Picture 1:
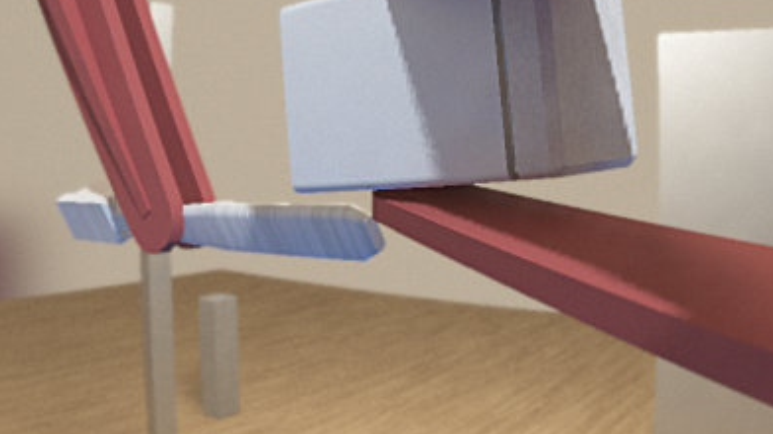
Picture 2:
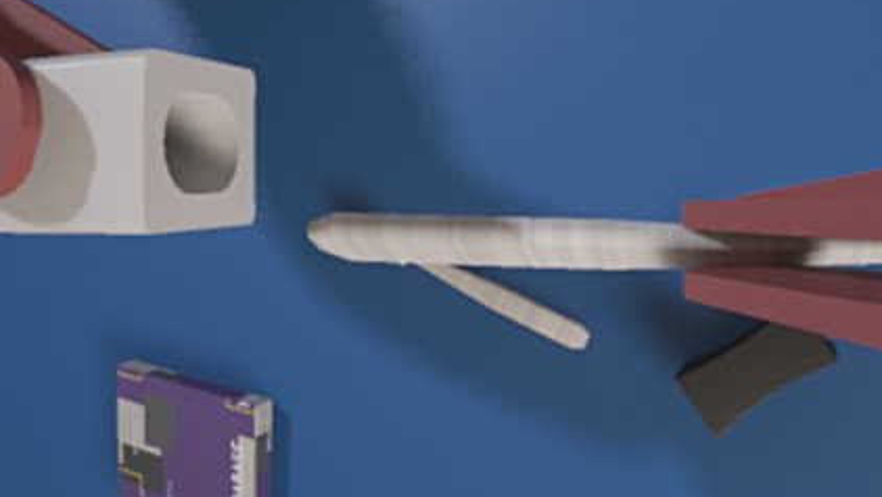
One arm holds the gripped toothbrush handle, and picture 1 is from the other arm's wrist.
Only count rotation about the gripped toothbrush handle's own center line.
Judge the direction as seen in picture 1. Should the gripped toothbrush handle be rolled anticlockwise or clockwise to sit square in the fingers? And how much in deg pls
clockwise, 25 degrees
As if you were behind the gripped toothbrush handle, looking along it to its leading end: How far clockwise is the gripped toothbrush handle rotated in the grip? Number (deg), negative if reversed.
25
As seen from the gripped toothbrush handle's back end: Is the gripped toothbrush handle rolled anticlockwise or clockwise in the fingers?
clockwise
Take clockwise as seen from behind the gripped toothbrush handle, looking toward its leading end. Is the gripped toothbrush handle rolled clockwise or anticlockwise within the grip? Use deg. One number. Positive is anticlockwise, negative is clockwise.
-25
